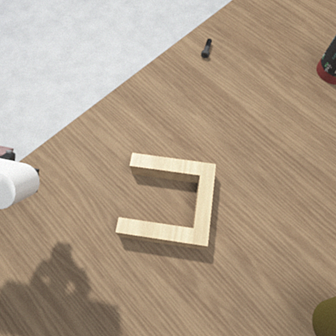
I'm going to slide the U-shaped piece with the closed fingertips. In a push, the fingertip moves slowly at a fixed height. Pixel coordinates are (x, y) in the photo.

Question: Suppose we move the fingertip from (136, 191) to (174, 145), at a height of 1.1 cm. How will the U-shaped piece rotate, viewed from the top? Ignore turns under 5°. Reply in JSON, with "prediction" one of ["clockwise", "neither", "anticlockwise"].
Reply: {"prediction": "clockwise"}

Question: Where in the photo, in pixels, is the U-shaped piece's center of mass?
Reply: (176, 201)

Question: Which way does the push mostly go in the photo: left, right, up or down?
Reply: up
